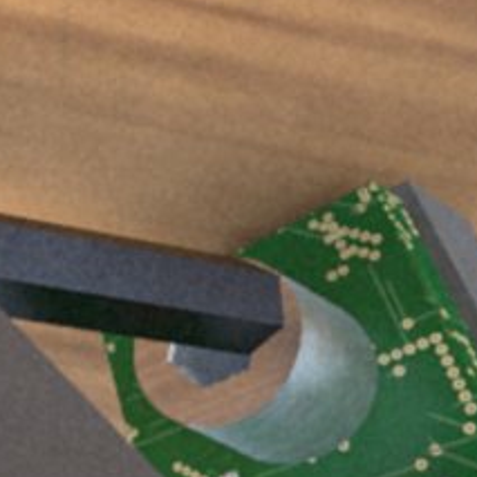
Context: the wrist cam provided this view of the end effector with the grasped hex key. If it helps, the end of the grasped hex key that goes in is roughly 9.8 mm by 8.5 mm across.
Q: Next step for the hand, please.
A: Swing the grasped hex key's rear end 15 degrees toward the top of the picture, pivoting on its tip. Twist it 8 degrees clockwise, as seen from its rear end. Move the grasped hex key 4.7 mm toward the bottom of the picture and 7.2 mm further from the camera. Then guide it straight in.
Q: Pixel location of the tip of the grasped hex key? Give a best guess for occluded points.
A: (248, 307)
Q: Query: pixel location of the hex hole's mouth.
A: (212, 339)
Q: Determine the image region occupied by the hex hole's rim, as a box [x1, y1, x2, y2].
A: [171, 296, 256, 384]
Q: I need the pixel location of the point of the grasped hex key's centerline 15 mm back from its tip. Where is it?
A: (127, 286)
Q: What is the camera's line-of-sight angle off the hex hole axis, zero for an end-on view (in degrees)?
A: 40
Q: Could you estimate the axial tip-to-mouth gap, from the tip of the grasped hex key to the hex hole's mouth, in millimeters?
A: 6.8
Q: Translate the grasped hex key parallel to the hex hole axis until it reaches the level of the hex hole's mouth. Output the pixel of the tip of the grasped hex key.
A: (291, 331)
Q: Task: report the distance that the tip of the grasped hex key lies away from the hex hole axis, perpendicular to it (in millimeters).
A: 8.6
